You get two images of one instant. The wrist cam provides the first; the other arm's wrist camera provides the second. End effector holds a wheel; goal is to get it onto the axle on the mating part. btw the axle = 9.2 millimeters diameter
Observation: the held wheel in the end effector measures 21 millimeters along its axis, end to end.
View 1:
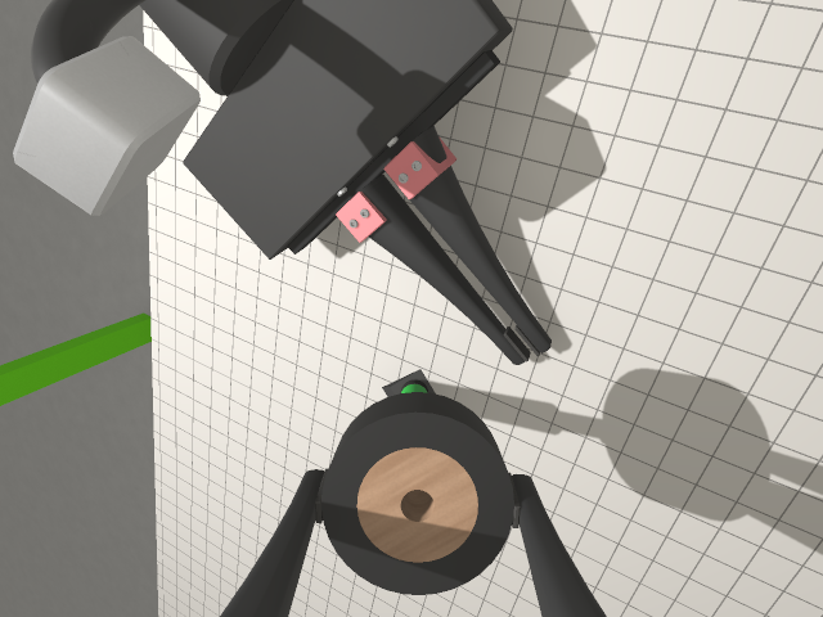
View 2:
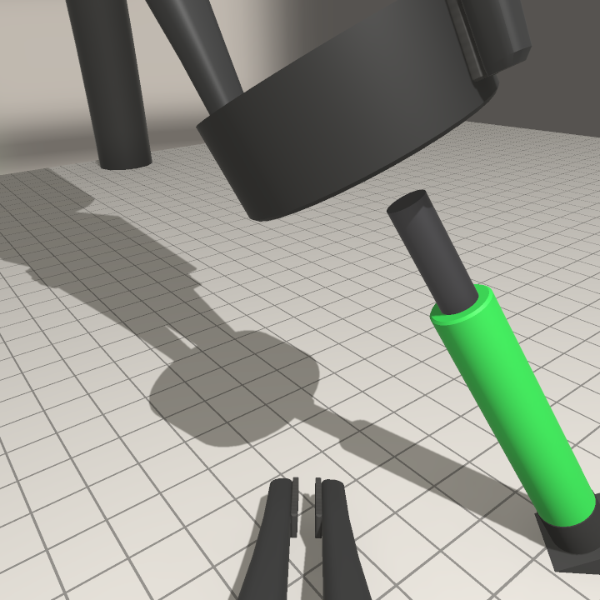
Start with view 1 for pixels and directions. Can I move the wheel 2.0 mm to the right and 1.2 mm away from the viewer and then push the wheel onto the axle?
No. That move goes the wrong way. Tilt the wheel's rear end 2.9° toward the viewer, pivoting on its leading end. Move the wheel 2.0 mm to the left and 1.2 mm away from the viewer. Then slide it straight on.
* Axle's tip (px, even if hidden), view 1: [412, 462]
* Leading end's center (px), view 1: [417, 473]
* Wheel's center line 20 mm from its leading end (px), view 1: [417, 503]
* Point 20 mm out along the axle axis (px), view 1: [411, 485]
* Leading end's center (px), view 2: [367, 153]
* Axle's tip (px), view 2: [405, 201]
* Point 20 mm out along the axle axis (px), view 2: [361, 116]
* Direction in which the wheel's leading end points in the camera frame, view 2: [0.48, 0.82, 0.30]
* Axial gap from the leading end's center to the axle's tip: 12.9 mm
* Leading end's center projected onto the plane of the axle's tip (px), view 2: [396, 206]
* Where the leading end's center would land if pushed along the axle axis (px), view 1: [417, 459]
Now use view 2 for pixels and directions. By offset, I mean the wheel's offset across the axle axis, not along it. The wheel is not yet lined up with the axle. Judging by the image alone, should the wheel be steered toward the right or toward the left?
Toward the right
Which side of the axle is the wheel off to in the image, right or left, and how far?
Left, 2.3 mm
